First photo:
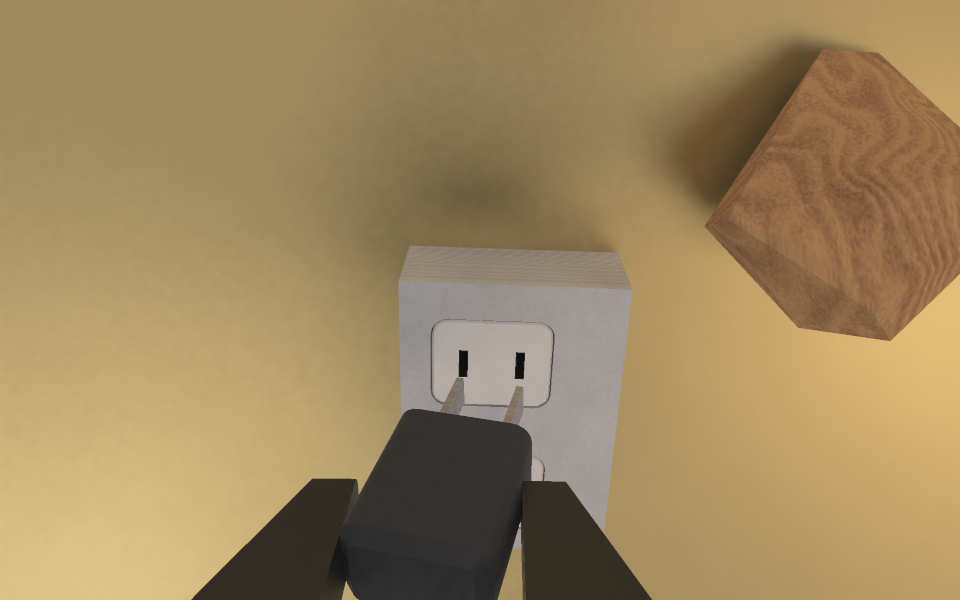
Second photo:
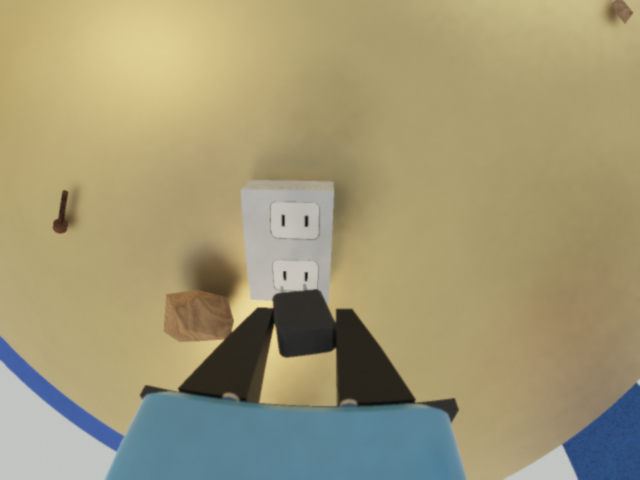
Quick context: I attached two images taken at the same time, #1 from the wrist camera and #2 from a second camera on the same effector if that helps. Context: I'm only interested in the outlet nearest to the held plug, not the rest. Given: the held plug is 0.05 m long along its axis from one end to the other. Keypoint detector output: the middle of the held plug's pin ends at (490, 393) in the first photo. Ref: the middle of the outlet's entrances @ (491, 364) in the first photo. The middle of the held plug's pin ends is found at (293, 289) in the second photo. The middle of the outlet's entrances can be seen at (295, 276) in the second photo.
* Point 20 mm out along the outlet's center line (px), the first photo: (490, 413)

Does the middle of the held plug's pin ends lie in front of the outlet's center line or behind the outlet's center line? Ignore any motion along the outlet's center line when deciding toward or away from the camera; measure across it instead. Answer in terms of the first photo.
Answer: In front

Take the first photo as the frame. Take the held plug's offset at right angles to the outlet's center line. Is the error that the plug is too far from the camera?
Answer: No

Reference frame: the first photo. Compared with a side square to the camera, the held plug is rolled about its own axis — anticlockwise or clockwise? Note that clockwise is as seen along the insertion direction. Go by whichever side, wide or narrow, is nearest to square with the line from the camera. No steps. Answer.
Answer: Anticlockwise
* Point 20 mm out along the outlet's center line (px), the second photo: (291, 295)
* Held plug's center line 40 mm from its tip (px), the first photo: (430, 537)

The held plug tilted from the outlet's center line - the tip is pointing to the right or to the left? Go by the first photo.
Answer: Right

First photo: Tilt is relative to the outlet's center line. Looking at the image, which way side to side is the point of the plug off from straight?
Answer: Right
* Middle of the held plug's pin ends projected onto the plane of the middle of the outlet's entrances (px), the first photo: (491, 362)
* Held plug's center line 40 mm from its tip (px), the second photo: (304, 329)

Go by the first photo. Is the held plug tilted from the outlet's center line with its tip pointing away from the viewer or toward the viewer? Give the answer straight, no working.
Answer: Toward
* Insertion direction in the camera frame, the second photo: [0.03, -0.42, 0.91]

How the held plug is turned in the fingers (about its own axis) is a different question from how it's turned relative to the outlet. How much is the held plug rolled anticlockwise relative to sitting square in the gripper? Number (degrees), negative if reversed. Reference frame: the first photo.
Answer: 1
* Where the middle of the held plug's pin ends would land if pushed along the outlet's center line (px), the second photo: (295, 277)
